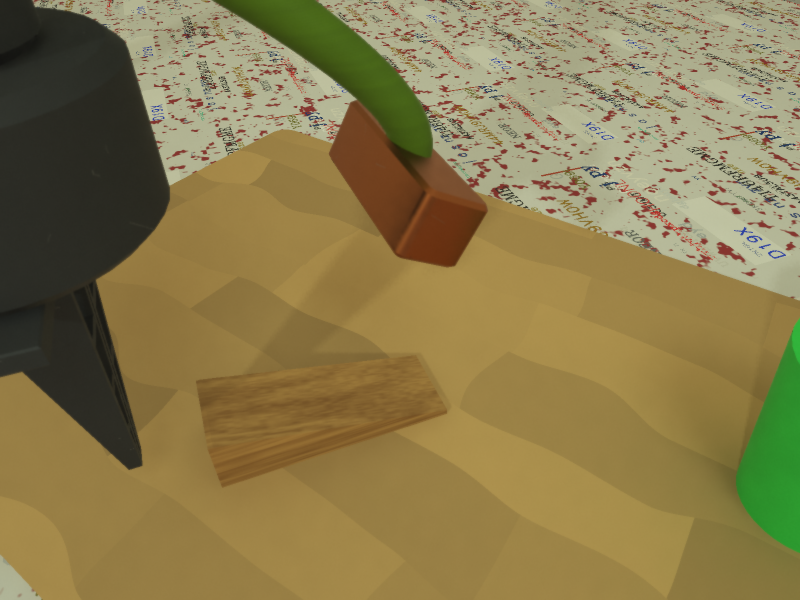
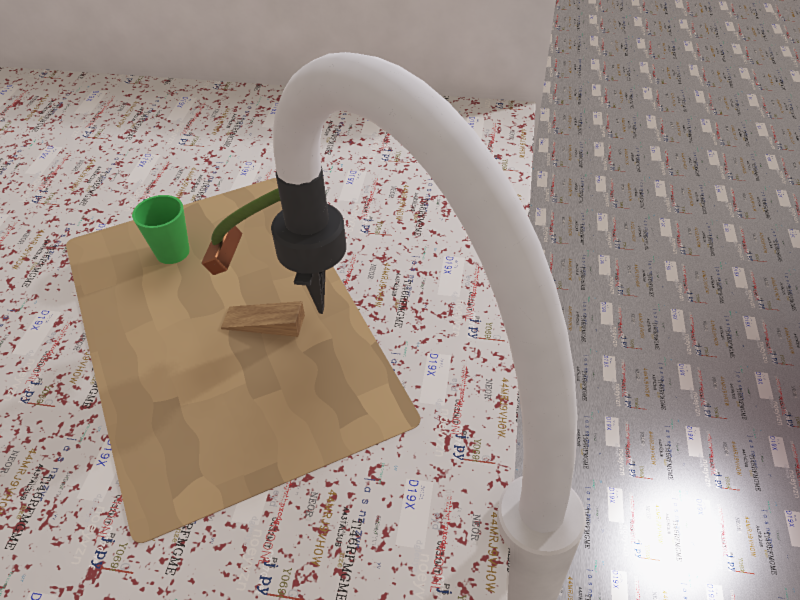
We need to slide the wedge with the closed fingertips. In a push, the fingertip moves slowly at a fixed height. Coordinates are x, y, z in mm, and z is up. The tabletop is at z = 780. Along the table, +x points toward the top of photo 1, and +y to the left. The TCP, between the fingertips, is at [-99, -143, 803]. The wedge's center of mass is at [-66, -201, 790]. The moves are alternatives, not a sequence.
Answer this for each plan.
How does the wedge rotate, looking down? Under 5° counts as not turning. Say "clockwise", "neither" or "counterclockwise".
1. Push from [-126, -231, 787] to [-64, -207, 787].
counterclockwise
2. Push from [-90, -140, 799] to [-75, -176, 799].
neither
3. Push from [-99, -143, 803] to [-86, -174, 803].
neither
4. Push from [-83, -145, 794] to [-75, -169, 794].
neither
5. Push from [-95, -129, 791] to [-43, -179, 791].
clockwise
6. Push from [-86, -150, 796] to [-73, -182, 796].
neither
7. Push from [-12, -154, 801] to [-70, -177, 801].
counterclockwise
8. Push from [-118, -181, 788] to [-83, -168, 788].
clockwise
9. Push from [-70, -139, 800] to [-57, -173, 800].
clockwise
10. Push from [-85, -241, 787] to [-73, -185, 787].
clockwise
